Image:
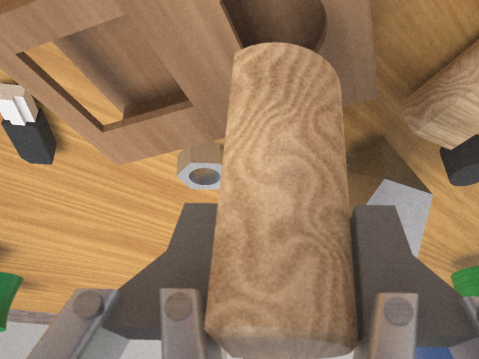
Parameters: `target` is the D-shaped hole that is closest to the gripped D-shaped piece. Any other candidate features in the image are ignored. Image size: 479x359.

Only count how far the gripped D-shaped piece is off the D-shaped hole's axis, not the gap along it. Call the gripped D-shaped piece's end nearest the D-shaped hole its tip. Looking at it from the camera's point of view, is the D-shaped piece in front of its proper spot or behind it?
front
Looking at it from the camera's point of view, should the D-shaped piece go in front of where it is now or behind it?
behind
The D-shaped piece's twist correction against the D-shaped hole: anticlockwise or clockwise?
The twist correction is anticlockwise.
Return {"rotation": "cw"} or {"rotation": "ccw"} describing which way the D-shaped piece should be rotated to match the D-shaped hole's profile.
{"rotation": "ccw"}
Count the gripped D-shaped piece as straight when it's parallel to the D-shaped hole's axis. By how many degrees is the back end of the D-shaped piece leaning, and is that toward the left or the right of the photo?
6°, toward the left.
